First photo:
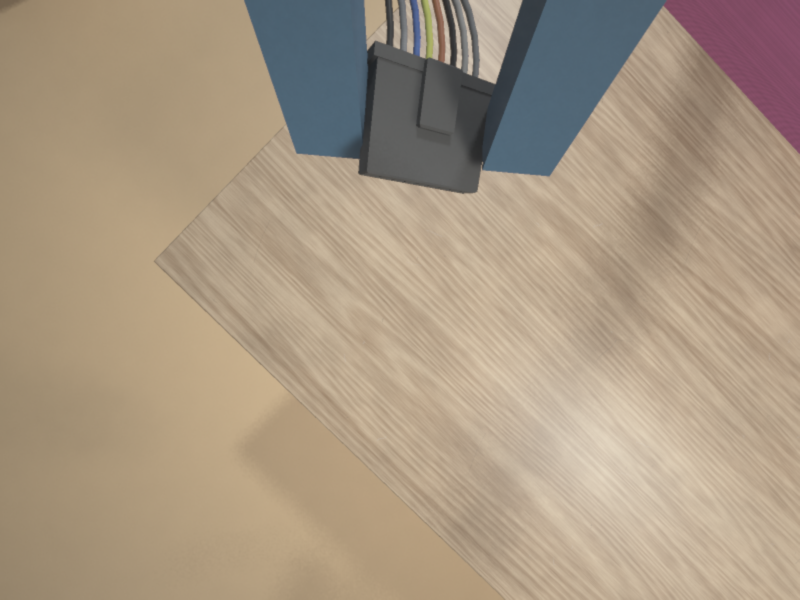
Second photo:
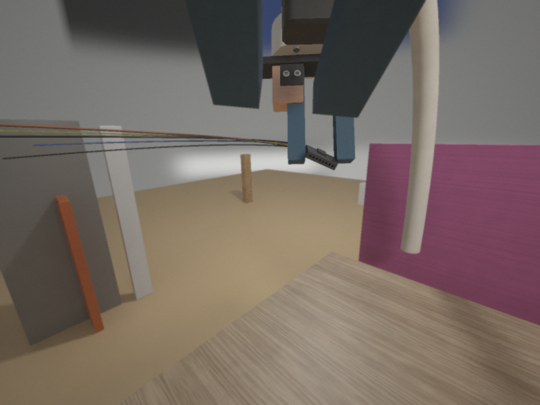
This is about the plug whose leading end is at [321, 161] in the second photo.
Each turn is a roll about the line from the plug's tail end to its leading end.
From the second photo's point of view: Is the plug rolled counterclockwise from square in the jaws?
No
